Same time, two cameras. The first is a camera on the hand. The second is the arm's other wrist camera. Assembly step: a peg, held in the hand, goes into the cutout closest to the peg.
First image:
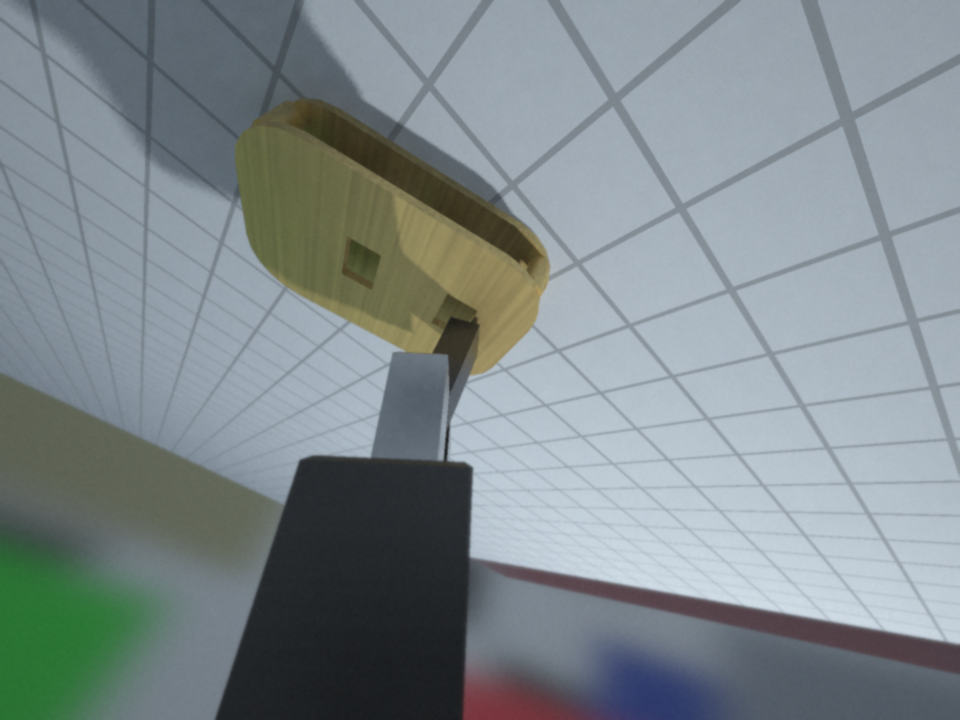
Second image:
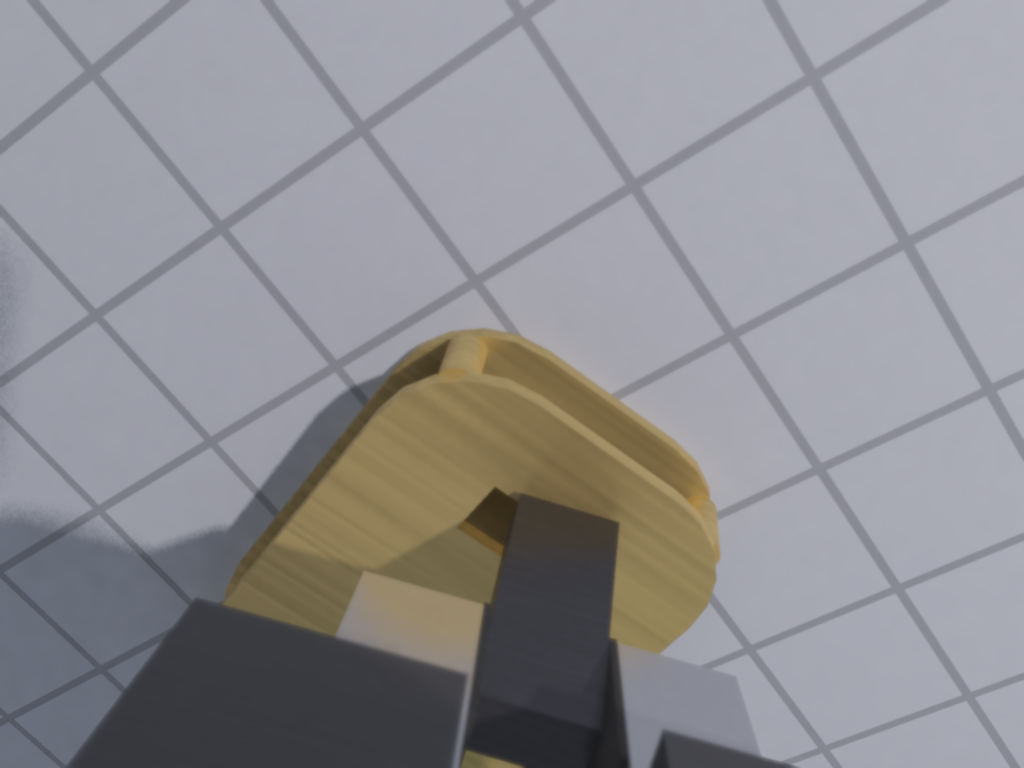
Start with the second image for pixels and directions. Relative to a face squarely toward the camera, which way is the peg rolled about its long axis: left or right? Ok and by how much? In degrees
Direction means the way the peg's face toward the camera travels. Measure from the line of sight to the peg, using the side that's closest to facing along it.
right, 8 deg
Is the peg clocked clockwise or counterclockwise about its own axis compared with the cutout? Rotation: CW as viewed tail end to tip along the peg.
counterclockwise
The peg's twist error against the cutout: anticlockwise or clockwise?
The twist error is anticlockwise.
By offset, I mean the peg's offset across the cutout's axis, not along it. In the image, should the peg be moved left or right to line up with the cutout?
Left
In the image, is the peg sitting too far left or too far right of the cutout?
Right
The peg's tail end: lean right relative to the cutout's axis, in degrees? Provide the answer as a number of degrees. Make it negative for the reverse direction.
-1
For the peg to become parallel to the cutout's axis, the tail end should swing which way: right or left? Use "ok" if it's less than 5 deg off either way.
ok
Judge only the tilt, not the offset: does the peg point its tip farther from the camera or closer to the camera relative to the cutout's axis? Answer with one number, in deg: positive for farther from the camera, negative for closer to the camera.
1
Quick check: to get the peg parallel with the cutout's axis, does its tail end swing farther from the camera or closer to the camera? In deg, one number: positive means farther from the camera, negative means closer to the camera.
1
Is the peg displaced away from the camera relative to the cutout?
No
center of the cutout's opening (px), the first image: [453, 317]
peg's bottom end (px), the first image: [464, 337]
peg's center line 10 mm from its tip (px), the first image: [451, 366]
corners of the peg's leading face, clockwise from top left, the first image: [450, 316], [480, 324], [477, 356], [450, 348]
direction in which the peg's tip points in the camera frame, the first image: [0.30, -0.75, 0.59]
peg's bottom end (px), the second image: [561, 531]
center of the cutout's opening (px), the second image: [518, 535]
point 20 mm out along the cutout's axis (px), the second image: [498, 647]
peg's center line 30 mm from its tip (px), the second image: [532, 711]
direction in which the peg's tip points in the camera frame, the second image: [0.14, -0.47, 0.87]
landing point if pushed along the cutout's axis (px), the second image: [562, 524]
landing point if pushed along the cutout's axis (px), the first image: [466, 333]
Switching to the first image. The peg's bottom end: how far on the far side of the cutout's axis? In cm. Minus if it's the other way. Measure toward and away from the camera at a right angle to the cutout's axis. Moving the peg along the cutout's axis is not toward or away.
0.4
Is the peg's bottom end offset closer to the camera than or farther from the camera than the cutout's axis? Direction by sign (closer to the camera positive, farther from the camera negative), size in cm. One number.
-0.4
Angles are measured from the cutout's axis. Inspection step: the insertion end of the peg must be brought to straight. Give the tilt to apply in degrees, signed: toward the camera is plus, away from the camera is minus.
2°
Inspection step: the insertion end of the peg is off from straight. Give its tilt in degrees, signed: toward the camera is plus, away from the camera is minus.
-2°
